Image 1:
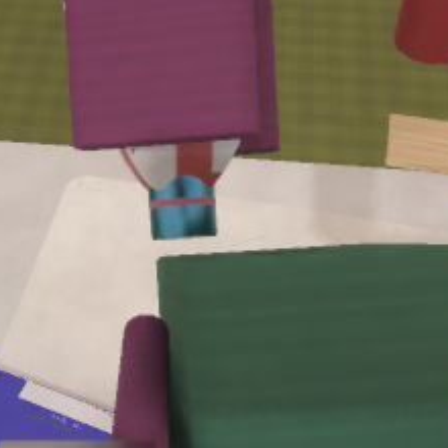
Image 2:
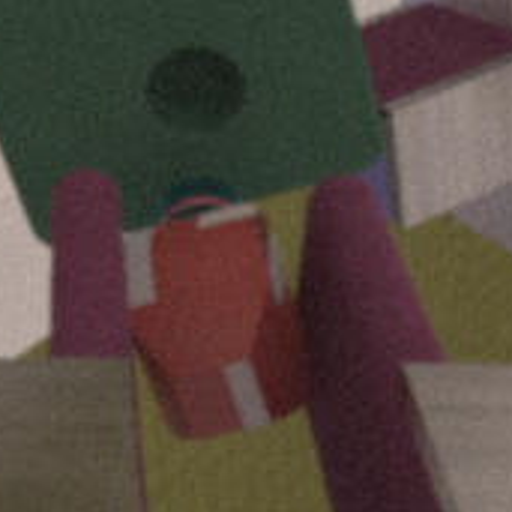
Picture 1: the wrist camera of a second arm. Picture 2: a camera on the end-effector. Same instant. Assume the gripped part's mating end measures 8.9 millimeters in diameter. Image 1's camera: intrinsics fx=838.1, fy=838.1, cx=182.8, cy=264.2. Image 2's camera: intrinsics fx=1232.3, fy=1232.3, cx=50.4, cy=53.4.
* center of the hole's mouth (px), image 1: (282,252)
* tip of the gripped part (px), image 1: (184,238)
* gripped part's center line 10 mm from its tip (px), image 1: (179,163)
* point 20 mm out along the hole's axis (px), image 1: (273,99)
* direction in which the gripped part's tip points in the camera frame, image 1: [0.07, 1.00, 0.00]
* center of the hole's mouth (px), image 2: (194,92)
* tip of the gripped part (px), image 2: (200,211)
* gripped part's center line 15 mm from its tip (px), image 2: (210,301)
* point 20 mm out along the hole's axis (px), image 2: (215,199)
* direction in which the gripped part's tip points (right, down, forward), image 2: [0.04, -0.45, 0.89]
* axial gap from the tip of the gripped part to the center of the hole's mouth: 2.6 mm
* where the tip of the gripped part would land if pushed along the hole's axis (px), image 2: (198,198)
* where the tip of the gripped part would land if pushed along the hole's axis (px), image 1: (185,257)

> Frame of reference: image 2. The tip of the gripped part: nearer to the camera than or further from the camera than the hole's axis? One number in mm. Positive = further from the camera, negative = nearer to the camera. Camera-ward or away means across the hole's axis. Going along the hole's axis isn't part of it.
12.7

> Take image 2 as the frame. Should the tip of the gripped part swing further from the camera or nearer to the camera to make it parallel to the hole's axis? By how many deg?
0 degrees

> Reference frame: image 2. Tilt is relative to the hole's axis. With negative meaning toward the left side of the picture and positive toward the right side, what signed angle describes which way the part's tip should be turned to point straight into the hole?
-2°
